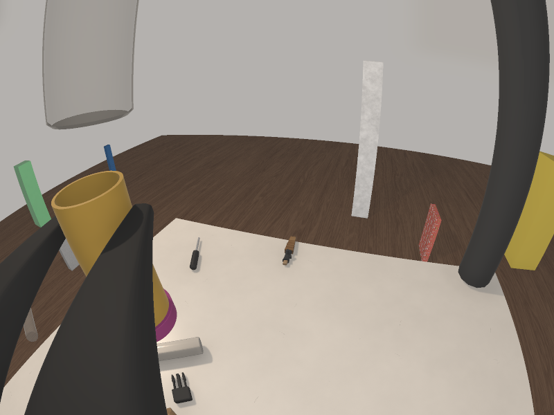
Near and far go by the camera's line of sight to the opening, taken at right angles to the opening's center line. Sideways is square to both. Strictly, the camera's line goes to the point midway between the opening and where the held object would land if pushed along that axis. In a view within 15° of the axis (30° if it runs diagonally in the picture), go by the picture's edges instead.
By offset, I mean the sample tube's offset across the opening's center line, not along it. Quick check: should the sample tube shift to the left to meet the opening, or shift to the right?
It should shift to the left.
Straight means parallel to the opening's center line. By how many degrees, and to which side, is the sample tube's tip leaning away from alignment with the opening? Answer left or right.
6 degrees, left
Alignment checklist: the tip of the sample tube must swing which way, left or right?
right
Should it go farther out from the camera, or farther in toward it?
Farther out from the camera, 16 mm.
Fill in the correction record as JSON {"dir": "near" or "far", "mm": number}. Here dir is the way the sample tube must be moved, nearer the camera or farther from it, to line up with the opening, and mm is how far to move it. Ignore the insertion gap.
{"dir": "far", "mm": 16}
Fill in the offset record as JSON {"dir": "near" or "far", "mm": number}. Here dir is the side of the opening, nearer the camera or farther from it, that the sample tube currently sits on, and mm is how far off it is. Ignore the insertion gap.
{"dir": "near", "mm": 16}
